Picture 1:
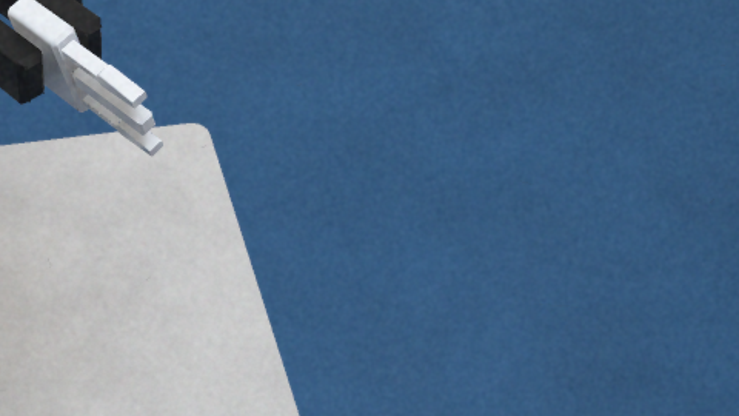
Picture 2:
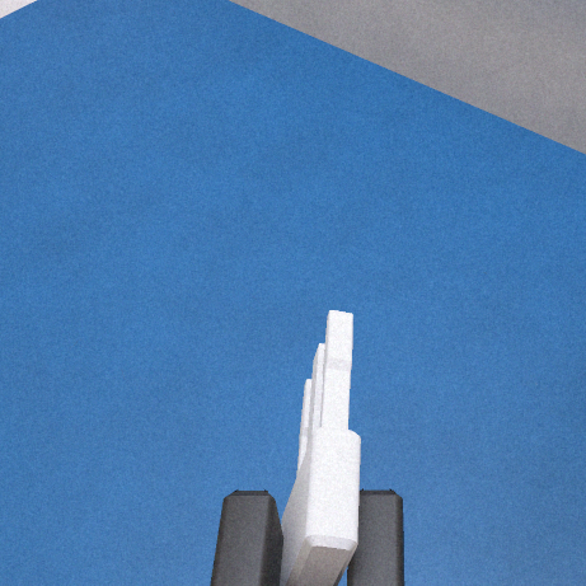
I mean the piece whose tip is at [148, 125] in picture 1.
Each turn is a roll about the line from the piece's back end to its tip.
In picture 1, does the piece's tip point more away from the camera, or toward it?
Toward
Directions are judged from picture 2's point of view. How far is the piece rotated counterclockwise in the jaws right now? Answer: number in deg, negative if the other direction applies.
-16
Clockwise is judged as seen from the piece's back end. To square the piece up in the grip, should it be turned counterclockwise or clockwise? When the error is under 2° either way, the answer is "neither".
Counterclockwise
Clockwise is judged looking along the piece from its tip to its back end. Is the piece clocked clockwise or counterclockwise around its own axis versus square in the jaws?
Counterclockwise
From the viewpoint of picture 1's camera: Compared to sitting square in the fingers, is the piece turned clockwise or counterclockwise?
Counterclockwise
